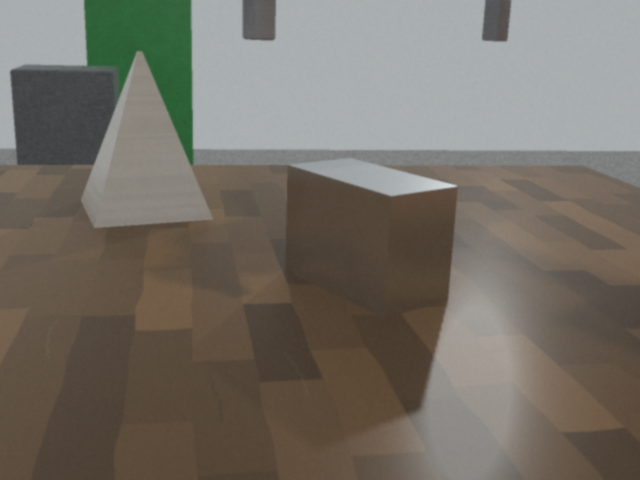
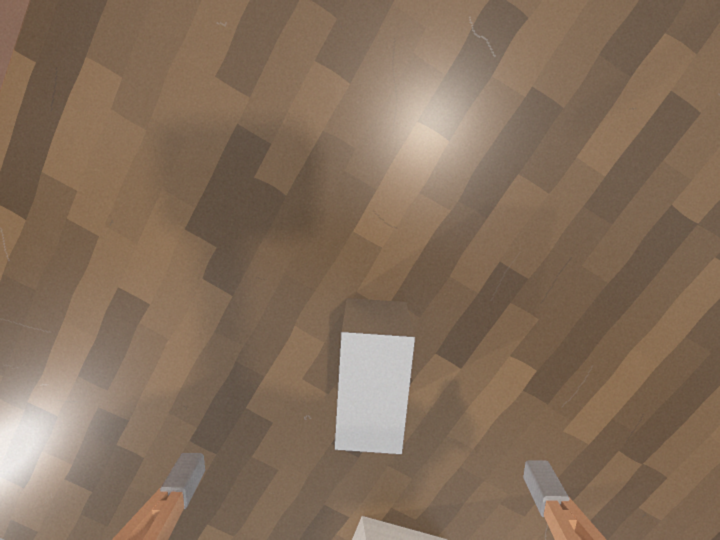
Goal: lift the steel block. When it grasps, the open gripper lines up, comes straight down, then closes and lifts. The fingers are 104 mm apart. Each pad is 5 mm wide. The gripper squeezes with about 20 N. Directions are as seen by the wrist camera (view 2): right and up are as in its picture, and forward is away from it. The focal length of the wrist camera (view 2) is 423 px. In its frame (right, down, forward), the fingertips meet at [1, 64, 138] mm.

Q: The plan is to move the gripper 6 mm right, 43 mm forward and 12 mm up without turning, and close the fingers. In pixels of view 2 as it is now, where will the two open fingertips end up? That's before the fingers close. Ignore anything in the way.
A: [255, 389] and [499, 394]

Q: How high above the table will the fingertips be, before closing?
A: 45 mm

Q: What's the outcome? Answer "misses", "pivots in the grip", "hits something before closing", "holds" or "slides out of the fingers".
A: misses
